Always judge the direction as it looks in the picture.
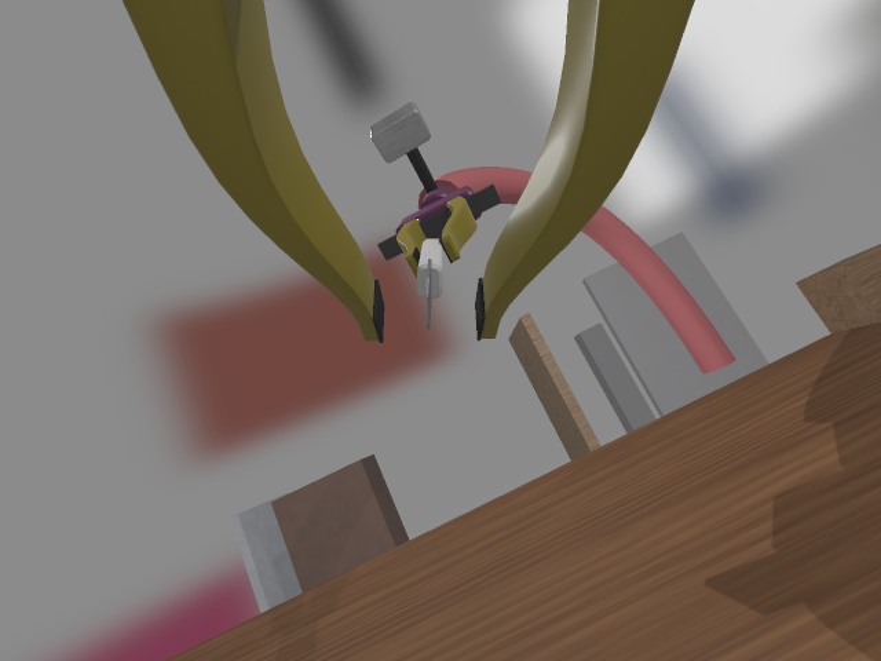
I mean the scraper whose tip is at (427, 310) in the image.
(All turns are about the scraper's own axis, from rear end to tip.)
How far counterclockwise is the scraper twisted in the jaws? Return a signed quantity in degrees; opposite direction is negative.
-27

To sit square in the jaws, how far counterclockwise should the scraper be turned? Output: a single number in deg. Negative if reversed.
27
